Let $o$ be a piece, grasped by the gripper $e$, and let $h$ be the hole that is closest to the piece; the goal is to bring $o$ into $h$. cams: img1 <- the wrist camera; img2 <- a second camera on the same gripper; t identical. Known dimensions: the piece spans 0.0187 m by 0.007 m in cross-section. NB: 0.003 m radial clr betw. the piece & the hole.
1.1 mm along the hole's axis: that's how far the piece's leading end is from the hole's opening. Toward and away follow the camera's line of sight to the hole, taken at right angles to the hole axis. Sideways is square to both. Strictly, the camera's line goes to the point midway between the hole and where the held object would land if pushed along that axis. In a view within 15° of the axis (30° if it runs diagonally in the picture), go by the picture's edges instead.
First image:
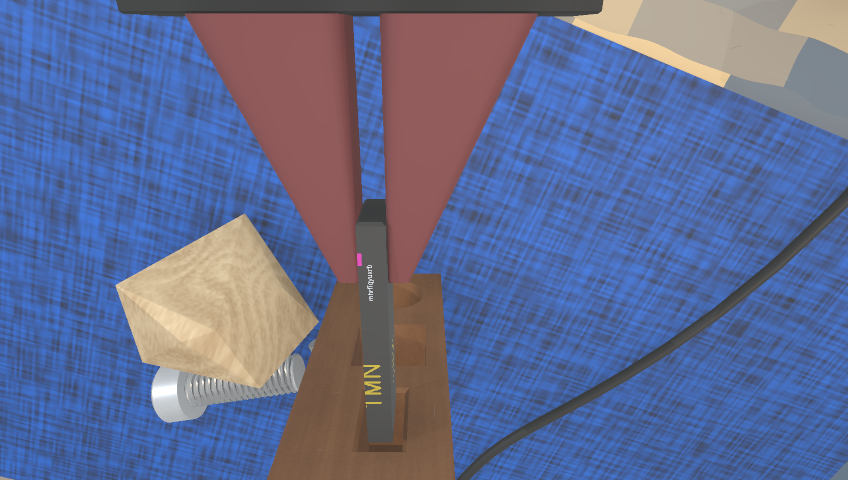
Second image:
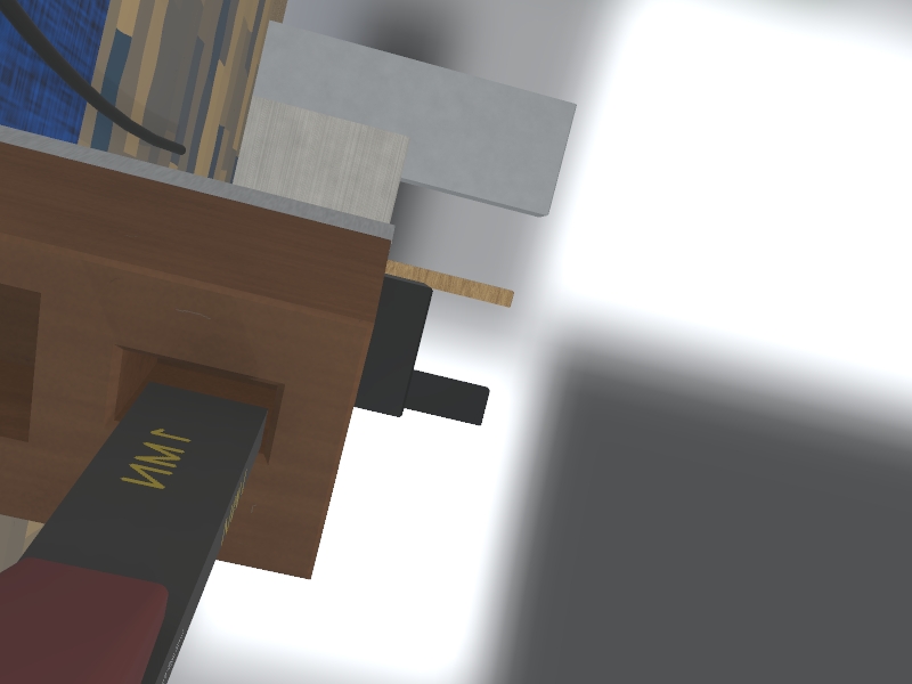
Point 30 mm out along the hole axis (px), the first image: [379, 334]
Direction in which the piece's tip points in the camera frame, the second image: [0.00, -0.39, 0.92]
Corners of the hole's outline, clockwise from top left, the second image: [120, 352], [276, 388], [262, 457], [111, 423]

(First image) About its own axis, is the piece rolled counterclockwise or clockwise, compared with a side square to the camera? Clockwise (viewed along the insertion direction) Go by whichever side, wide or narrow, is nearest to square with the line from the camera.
Clockwise
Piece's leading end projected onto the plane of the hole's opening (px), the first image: [383, 423]
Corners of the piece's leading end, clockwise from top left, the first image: [376, 400], [393, 400], [390, 442], [371, 442]
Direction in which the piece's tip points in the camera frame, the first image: [0.00, 0.92, 0.39]
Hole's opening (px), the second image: [193, 406]
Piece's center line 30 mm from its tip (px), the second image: [147, 521]

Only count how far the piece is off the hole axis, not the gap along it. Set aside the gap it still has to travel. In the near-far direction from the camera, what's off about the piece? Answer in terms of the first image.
It's too near the camera.

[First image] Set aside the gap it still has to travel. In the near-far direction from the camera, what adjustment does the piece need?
Move it farther from the camera.
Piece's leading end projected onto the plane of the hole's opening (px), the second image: [209, 408]

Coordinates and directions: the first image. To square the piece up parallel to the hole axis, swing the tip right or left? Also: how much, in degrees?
0 degrees
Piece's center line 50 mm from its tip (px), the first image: [376, 272]
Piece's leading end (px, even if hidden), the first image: [383, 420]
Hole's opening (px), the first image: [382, 417]
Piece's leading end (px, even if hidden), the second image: [207, 411]
